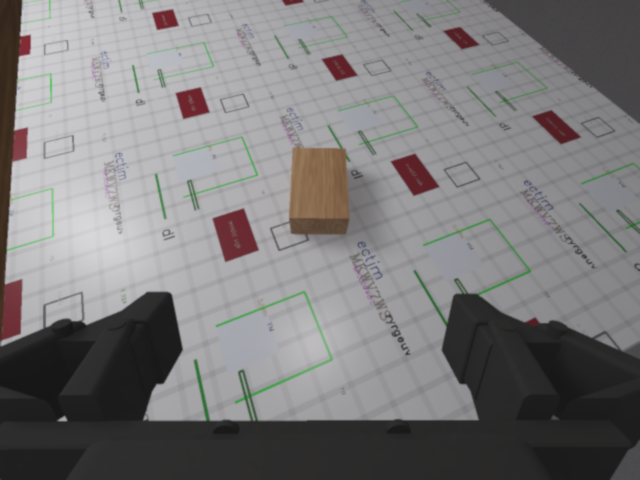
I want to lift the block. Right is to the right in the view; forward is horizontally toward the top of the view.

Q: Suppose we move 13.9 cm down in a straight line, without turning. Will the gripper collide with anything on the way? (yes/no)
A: yes
